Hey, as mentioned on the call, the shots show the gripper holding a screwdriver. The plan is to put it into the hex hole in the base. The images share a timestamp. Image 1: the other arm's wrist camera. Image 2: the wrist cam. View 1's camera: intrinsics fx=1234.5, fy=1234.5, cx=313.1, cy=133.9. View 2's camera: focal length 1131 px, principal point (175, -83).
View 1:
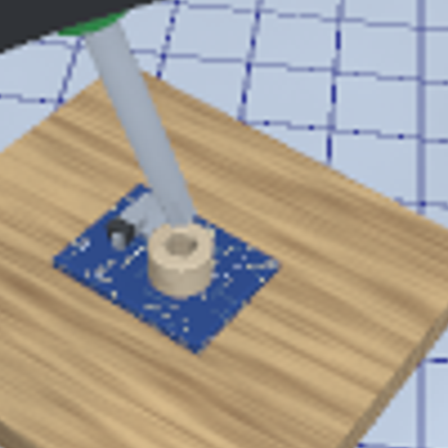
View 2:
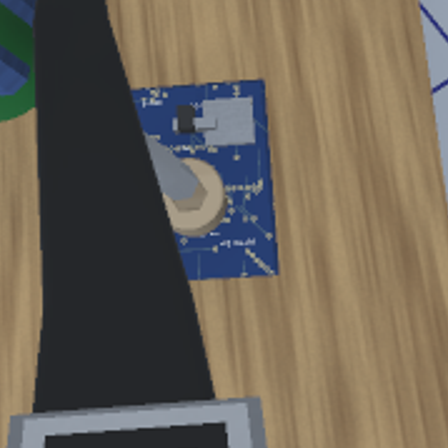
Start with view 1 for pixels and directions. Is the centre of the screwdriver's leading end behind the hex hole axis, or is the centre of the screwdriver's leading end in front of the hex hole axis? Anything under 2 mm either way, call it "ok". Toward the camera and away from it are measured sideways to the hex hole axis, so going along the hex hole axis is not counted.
ok
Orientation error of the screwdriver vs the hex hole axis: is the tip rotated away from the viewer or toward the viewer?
away
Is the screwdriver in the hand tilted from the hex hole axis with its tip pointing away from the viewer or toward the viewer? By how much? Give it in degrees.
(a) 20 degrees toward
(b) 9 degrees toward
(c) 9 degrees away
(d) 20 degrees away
c
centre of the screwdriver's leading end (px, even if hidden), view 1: (181, 215)
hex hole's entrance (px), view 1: (180, 243)
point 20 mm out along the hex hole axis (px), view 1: (181, 176)
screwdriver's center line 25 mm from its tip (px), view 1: (150, 144)
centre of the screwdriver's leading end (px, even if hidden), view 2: (183, 184)
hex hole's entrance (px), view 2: (188, 192)
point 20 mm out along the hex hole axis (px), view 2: (176, 171)
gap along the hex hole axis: 8.7 mm
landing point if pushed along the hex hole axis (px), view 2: (188, 193)
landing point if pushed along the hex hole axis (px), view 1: (181, 244)
